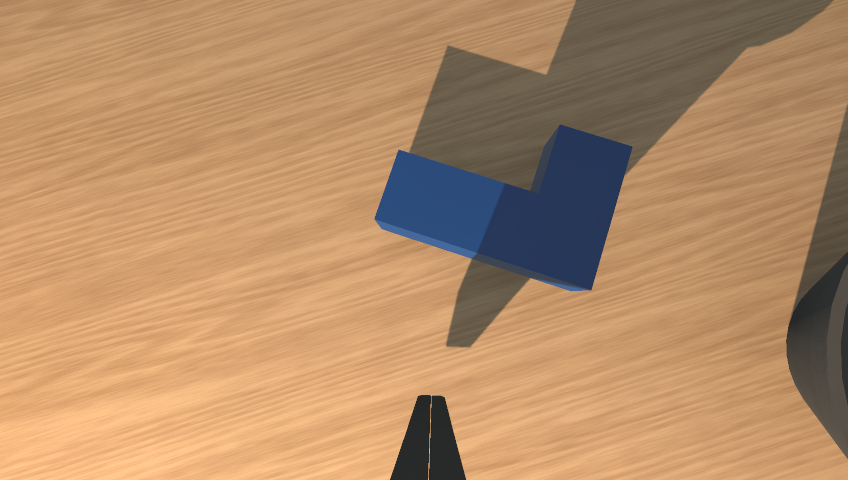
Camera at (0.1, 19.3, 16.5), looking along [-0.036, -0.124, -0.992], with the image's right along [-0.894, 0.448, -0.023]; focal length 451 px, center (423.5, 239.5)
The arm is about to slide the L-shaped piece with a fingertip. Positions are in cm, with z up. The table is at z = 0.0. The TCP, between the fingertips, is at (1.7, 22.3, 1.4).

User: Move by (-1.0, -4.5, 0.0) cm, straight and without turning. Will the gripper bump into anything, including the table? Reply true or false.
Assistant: false

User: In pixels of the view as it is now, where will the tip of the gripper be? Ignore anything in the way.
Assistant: (395, 266)
